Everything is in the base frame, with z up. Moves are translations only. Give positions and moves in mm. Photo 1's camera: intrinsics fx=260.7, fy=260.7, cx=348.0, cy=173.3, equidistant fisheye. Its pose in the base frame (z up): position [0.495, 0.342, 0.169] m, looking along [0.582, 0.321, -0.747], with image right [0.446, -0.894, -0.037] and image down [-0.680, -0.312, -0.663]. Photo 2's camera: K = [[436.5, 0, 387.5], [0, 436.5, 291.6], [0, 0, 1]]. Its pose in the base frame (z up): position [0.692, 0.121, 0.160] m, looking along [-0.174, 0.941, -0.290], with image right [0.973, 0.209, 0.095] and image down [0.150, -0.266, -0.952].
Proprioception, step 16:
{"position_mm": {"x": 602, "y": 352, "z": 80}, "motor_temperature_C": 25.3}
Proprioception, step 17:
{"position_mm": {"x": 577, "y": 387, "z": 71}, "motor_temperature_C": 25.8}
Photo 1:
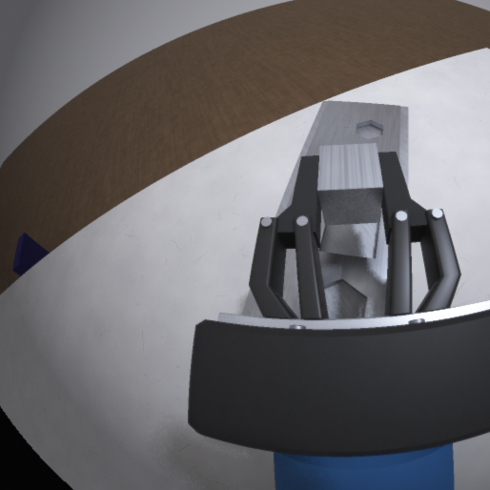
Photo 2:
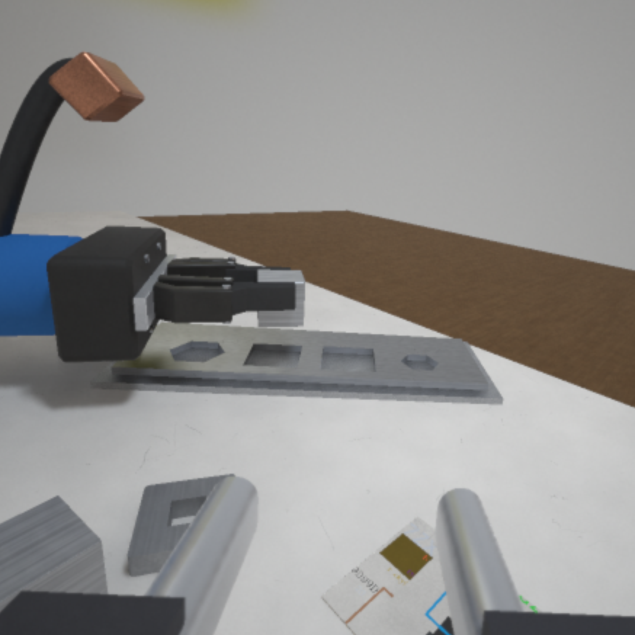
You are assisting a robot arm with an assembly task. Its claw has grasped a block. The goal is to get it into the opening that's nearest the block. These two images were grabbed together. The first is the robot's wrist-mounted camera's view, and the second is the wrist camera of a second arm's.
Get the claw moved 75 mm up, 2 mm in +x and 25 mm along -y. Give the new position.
{"x": 579, "y": 362, "z": 146}
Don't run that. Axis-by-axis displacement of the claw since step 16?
{"x": -25, "y": 35, "z": -9}
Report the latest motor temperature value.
25.8 C
